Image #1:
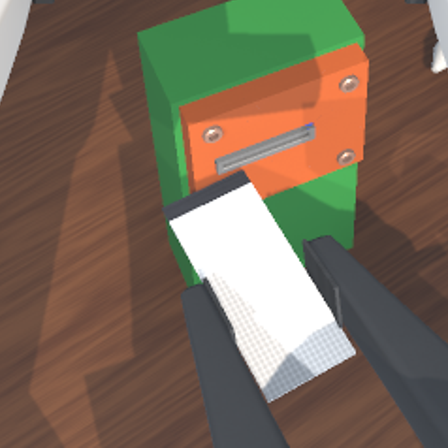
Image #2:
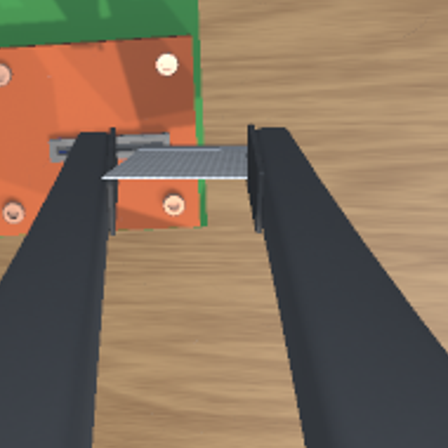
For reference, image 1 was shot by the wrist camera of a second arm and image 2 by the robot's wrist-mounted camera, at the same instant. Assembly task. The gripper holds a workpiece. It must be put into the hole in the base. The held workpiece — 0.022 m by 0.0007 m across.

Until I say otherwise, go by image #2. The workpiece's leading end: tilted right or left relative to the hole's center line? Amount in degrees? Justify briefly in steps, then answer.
Leading end at (195, 146)
50 mm back along its center line: (173, 177)
If it were straight, that would be at (210, 208)
The difference has a component of 37.0 px left
At about 6.59 px/mm, that's 37.0 / 6.59 = 5.6 mm
Its tail end leans asin(5.6 / 50) = 6° that way, so its leading end points right
Answer: Right, 6°
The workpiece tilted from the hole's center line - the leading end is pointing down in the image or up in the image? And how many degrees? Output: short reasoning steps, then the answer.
Leading end at (195, 146)
50 mm back along its center line: (173, 177)
If it were straight, that would be at (210, 208)
The difference has a component of 29.2 px up in the image
At about 6.36 px/mm, that's 29.2 / 6.36 = 4.6 mm
Its tail end leans asin(4.6 / 50) = 5° that way, so its leading end points down in the image
Answer: Down, 5°
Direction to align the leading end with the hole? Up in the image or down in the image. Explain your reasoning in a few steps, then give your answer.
Leading end at (195, 146), hole at (109, 148)
Gap along the axis ≈ 3.6 mm
Pushed straight in, it lands at (194, 143)
Its miss has a component of 5.7 px up in the image
Scale that way ≈ 4.56 px/mm
Offset = 5.7 / 4.56 = 1.3 mm
Answer: Down
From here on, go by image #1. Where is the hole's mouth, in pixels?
(267, 150)
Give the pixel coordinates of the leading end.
(202, 188)
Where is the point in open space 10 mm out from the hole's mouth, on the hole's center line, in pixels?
(284, 182)
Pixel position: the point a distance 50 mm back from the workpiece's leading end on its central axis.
(312, 375)
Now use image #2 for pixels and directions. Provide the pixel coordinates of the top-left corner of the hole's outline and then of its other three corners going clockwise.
(56, 147), (162, 141), (162, 148), (57, 154)
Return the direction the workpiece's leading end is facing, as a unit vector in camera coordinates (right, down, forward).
[0.18, -0.14, 0.97]
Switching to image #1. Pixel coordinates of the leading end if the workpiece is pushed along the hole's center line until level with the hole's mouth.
(197, 177)
